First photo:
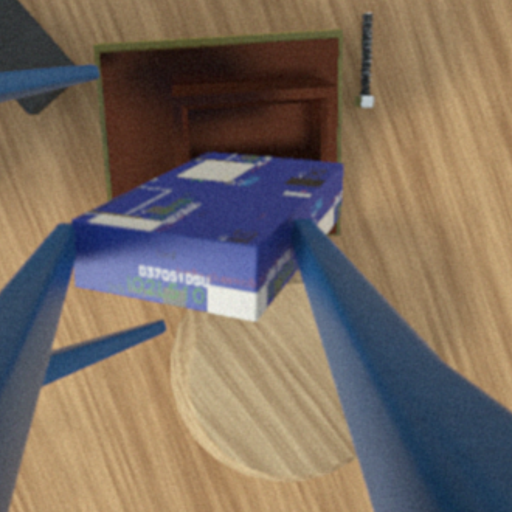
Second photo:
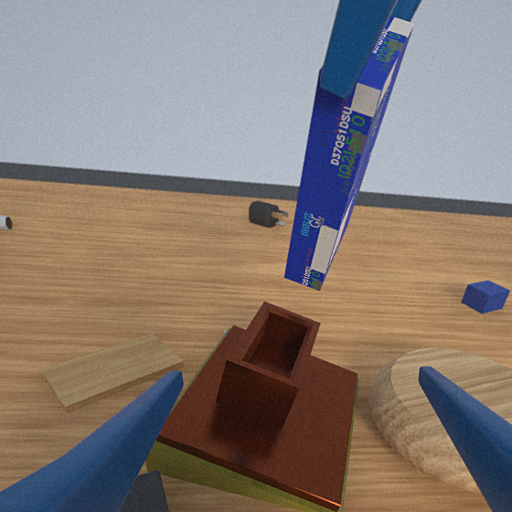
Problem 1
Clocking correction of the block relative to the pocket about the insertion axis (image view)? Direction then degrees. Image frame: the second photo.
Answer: CCW 2 deg
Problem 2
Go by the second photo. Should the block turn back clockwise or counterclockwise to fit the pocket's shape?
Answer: counterclockwise
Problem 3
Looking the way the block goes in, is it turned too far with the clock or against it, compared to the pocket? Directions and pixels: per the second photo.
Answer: With it
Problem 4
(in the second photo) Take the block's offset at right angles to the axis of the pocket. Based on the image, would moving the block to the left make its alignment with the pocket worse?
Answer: No
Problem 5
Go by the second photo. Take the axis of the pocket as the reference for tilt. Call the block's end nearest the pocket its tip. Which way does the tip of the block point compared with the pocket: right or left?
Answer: Right
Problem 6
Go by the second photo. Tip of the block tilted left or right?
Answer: Right
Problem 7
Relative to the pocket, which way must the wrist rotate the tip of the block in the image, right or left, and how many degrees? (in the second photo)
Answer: Left, 4 degrees
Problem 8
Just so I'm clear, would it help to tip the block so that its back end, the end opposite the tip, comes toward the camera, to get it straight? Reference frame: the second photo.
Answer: No
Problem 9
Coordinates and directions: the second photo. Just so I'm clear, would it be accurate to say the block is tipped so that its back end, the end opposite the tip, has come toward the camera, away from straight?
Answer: Yes
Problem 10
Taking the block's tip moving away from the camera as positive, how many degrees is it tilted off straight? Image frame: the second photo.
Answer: 25°
